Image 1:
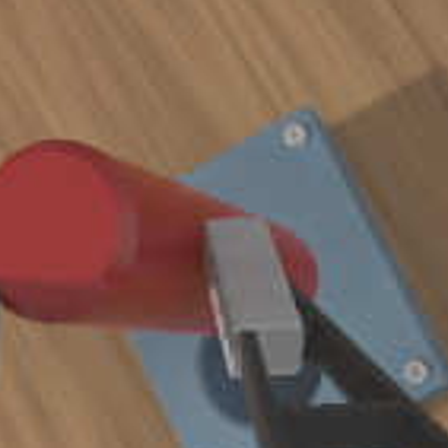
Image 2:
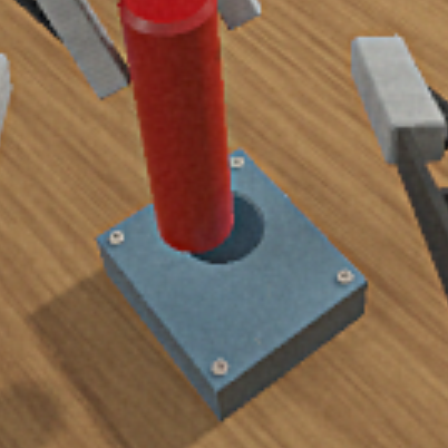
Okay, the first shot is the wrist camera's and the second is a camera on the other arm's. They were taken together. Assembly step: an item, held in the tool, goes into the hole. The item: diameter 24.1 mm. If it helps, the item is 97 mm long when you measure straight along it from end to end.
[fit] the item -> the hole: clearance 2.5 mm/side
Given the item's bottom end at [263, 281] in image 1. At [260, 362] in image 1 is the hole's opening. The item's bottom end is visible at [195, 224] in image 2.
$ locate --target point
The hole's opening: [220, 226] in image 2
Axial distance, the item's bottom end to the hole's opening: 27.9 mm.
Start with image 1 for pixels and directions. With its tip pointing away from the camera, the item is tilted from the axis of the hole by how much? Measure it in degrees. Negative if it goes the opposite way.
-0.5

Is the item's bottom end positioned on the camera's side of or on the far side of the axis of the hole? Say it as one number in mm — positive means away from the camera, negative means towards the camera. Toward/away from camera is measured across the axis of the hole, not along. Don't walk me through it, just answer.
-4.5

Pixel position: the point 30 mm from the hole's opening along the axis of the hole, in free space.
[220, 357]

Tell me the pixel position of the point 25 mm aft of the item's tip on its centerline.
[225, 271]

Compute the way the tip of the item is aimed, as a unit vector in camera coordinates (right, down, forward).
[0.29, 0.06, 0.96]

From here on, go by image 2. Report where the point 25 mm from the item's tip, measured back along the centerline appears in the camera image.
[189, 176]

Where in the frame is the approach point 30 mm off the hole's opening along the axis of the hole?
[214, 176]

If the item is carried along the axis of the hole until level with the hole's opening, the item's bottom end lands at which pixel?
[202, 269]

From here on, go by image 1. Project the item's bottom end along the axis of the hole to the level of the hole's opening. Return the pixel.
[296, 293]

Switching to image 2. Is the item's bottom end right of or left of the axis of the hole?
Left
